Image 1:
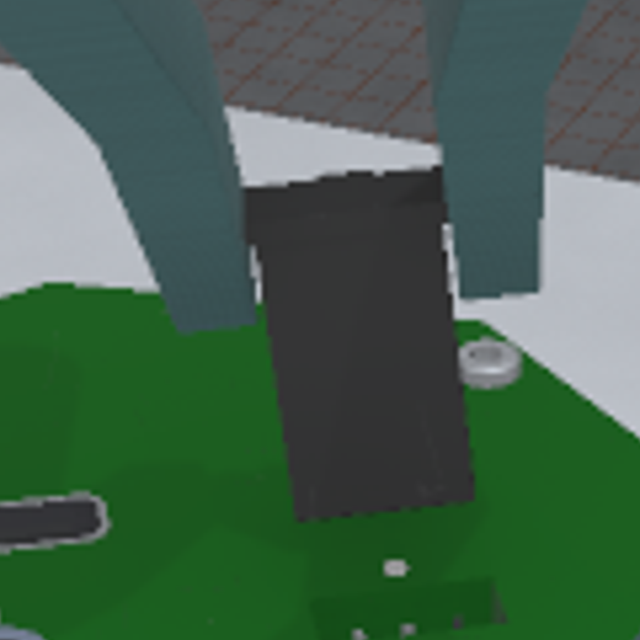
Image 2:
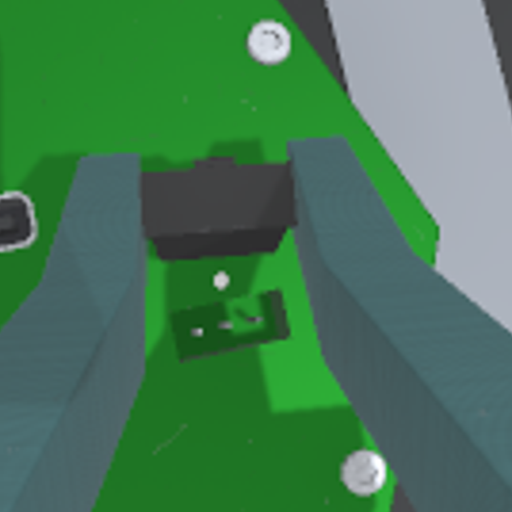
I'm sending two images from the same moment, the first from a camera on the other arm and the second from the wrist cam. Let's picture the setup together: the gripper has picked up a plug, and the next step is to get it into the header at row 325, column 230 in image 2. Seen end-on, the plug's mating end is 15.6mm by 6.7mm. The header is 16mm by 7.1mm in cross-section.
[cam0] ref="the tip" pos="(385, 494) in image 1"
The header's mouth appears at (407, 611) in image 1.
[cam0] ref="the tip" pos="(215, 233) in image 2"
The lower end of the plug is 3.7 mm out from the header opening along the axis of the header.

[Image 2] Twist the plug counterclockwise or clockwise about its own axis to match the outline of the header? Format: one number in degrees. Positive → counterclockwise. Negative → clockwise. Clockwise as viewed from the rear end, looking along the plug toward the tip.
8

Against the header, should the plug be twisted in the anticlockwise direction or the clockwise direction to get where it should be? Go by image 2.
anticlockwise

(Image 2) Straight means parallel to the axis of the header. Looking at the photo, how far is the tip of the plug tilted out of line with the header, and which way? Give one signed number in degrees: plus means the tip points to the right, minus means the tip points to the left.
5°

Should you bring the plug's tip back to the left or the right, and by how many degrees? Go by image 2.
The left, 5°

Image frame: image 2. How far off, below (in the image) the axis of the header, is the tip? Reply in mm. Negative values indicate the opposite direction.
-12.5

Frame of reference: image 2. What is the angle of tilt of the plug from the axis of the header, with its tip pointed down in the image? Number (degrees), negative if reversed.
3

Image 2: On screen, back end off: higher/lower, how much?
Higher, 3°
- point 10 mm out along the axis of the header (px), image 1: (404, 512)
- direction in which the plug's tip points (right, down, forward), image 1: [0.07, 0.89, 0.45]
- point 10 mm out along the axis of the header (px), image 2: (239, 325)
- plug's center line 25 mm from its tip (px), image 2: (217, 204)
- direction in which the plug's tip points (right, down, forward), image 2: [0.10, 0.18, 0.98]
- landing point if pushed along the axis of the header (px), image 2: (213, 235)
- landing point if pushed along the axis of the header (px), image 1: (386, 530)
